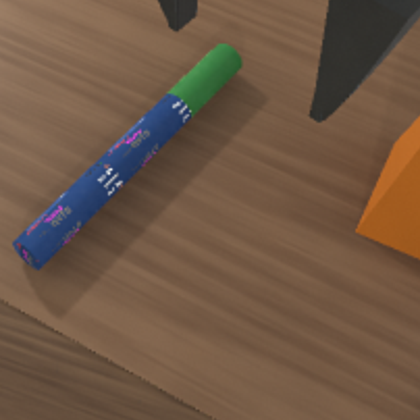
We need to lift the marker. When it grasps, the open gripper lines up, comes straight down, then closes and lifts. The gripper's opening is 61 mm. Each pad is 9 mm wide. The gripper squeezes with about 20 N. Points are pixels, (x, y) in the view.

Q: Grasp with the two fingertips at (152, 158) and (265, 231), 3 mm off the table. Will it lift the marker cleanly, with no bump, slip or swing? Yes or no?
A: No
